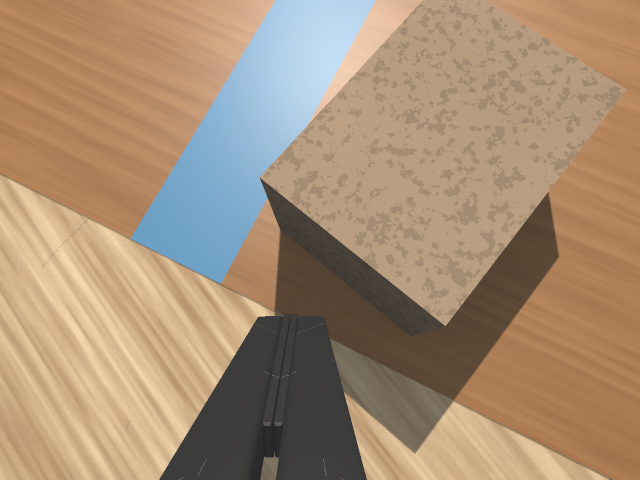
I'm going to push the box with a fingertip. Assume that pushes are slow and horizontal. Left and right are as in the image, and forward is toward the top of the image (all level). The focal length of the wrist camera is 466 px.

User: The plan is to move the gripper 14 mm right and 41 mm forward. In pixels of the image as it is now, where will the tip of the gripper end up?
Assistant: (343, 172)

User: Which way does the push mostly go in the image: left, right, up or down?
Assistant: up

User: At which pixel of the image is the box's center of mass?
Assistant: (427, 170)

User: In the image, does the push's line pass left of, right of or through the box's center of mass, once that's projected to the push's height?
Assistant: Left of it

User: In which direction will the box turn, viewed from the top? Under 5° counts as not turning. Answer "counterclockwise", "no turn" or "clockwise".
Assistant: clockwise
